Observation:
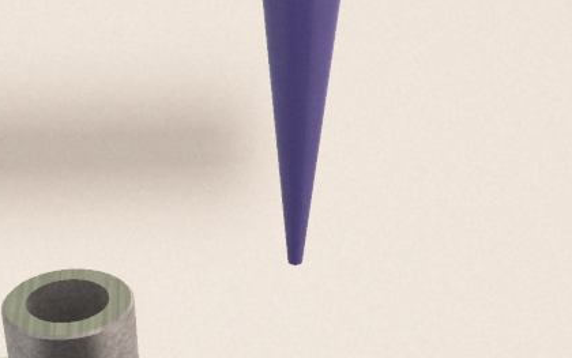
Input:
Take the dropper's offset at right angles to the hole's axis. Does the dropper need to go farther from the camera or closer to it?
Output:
Closer to the camera, by 7.1 mm.
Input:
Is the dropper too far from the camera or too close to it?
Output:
Too far from the camera, by 7.1 mm.
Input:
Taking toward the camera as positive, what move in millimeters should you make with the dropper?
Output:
7.1 mm
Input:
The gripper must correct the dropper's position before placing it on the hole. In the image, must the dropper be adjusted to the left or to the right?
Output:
To the left
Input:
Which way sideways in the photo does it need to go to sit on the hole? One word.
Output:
left
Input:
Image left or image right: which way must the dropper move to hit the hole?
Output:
Image left
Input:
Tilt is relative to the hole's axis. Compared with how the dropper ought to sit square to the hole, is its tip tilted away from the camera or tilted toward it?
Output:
Away from the camera
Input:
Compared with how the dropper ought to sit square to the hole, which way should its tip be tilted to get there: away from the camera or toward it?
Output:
Toward it
